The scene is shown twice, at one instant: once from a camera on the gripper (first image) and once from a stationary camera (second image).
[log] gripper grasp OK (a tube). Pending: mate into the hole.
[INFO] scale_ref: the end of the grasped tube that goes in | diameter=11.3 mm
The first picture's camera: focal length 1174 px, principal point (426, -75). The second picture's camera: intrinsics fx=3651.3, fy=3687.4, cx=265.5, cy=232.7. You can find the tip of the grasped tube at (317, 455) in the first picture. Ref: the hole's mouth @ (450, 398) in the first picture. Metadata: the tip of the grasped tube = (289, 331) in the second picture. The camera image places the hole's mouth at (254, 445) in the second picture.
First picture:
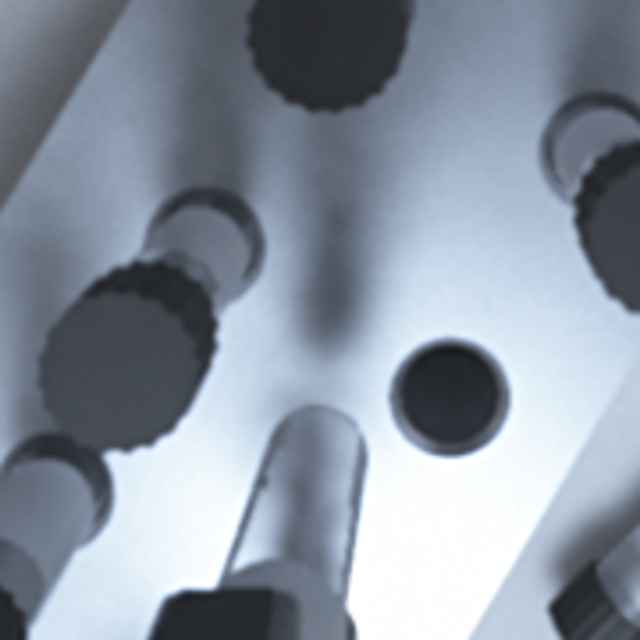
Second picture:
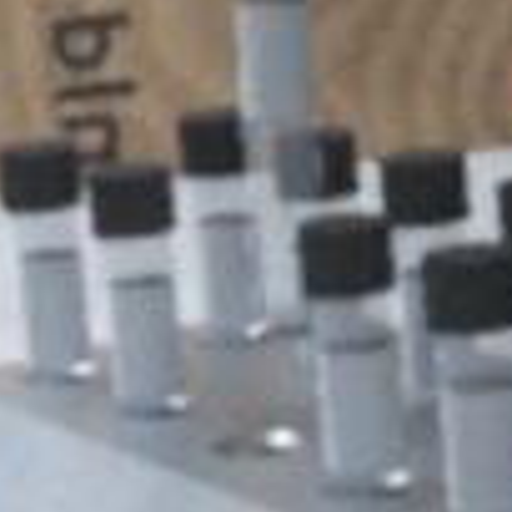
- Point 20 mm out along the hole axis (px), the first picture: (453, 476)
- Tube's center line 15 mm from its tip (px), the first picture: (302, 518)
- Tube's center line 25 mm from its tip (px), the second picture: (282, 175)
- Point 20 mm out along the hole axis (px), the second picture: (242, 319)
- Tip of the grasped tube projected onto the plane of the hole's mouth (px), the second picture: (297, 421)
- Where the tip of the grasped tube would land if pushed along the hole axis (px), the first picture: (329, 401)
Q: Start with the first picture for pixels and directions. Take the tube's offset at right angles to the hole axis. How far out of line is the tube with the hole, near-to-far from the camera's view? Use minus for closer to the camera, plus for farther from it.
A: +1 mm
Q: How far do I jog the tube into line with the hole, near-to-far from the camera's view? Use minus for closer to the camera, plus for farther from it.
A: -1 mm
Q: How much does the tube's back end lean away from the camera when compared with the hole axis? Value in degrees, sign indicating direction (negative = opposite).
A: -3
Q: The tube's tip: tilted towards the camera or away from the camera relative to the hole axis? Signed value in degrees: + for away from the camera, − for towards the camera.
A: 3
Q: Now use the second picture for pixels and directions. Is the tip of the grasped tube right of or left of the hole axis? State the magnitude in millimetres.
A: 7 mm right
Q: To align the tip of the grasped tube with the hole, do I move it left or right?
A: Left
